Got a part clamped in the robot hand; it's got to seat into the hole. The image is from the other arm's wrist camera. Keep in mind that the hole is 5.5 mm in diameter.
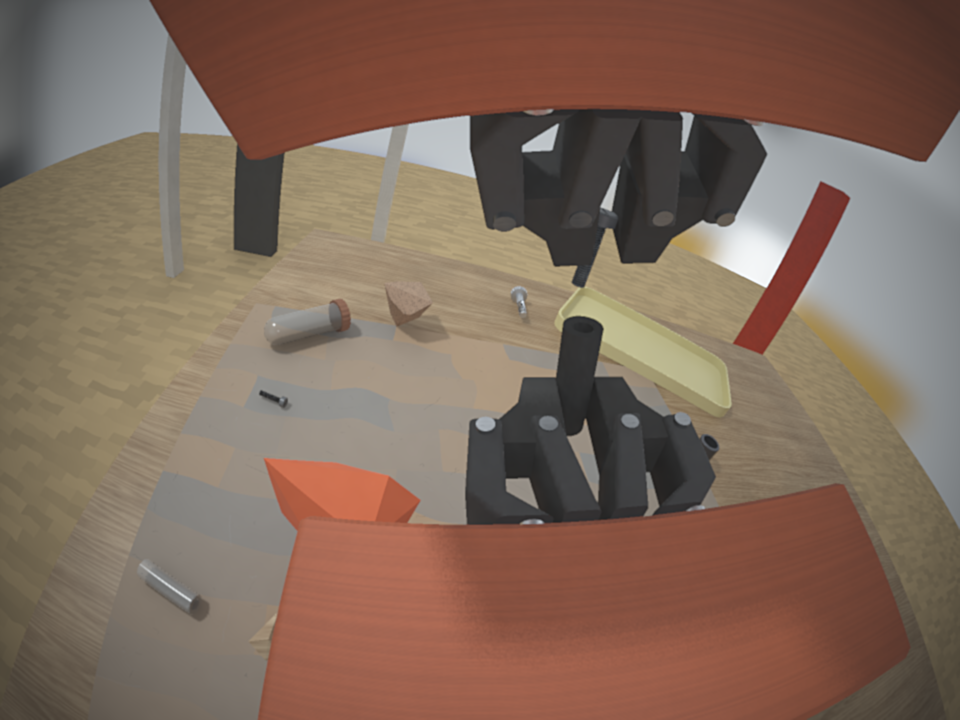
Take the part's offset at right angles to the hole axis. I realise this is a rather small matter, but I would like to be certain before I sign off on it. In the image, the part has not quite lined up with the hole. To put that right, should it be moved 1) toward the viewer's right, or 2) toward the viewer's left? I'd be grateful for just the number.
1
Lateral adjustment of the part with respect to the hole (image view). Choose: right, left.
Right
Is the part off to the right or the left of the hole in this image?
The left
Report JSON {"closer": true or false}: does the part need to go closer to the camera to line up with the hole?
{"closer": true}
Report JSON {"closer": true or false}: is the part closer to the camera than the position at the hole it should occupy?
{"closer": false}
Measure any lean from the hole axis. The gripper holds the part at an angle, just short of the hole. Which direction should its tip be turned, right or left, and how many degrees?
Right, 12.5 degrees
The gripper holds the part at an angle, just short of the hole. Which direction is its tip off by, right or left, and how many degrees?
Left, 12.5 degrees
